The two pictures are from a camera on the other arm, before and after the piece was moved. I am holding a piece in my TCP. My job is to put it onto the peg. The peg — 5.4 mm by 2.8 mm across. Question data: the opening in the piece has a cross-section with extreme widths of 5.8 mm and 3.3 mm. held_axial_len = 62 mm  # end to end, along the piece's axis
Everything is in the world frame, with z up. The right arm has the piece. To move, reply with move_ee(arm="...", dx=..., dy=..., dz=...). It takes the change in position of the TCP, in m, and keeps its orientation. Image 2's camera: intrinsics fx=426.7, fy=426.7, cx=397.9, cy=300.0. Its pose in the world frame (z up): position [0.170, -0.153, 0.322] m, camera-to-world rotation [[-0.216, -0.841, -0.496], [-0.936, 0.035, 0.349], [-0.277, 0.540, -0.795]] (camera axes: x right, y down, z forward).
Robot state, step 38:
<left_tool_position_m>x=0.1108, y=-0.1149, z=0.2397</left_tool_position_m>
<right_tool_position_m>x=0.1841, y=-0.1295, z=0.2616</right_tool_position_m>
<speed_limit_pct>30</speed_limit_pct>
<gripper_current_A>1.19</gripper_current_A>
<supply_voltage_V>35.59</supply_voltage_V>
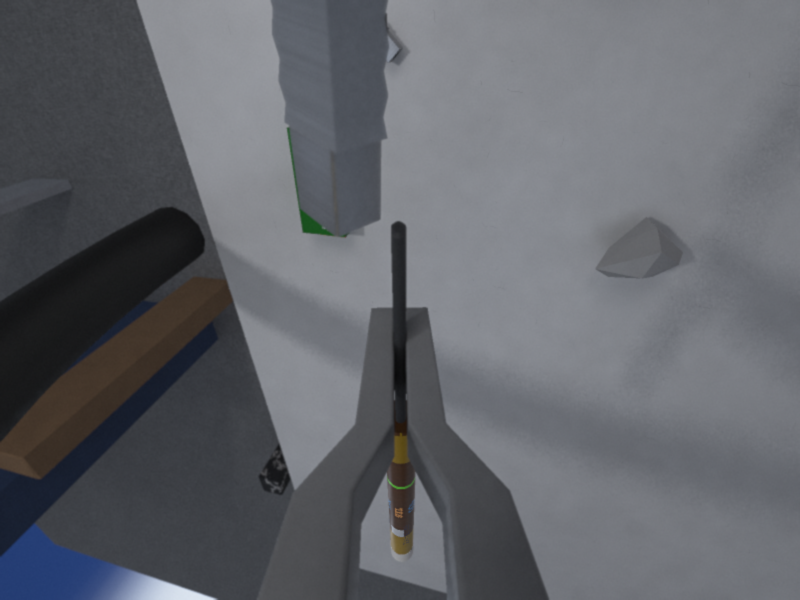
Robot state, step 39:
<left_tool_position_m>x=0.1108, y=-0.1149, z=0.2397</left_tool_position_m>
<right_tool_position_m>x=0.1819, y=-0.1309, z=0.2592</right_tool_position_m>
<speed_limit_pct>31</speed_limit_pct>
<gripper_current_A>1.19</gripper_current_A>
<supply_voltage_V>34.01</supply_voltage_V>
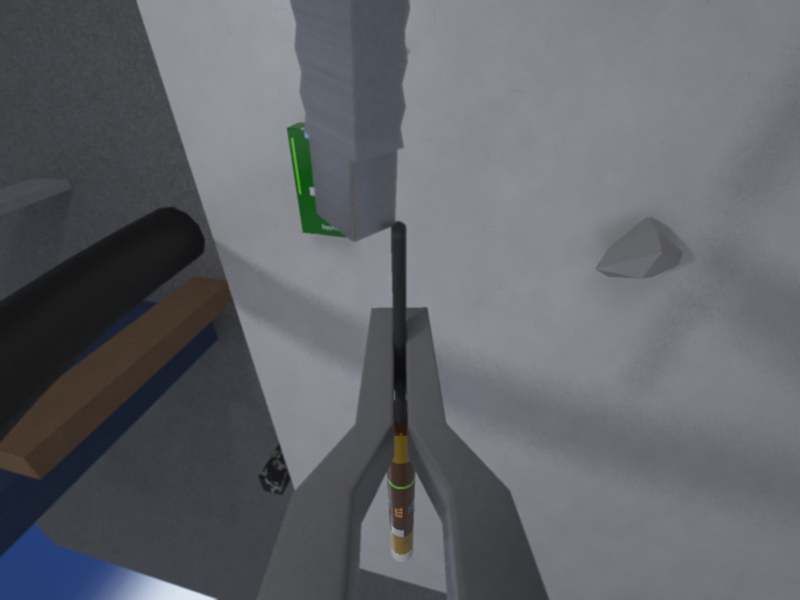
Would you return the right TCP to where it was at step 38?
move_ee(arm="right", dx=0.0022, dy=0.0014, dz=0.0024)
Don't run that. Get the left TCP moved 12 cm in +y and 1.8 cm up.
move_ee(arm="left", dx=0.0000, dy=0.1200, dz=0.0180)
